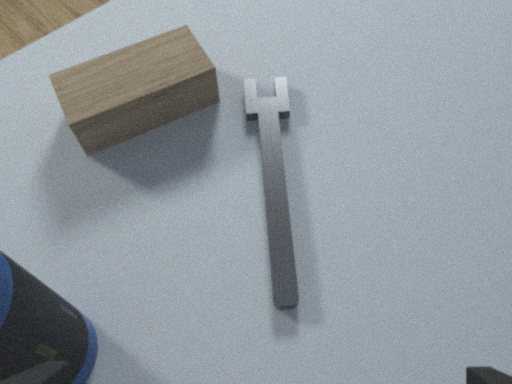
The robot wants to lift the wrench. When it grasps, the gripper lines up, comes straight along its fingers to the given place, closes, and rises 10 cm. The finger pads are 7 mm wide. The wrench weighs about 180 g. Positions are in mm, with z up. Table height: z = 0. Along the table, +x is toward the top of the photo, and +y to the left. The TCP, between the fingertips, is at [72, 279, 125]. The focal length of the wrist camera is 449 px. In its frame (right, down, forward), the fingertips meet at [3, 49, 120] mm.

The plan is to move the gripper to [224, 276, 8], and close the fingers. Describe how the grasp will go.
It's held firmly, and lifts cleanly.
